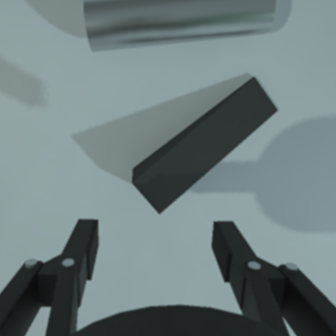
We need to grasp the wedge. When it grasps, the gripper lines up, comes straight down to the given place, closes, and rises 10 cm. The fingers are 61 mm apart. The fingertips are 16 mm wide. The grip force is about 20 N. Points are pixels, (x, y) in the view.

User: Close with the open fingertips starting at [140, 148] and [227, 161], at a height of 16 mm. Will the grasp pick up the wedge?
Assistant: No.
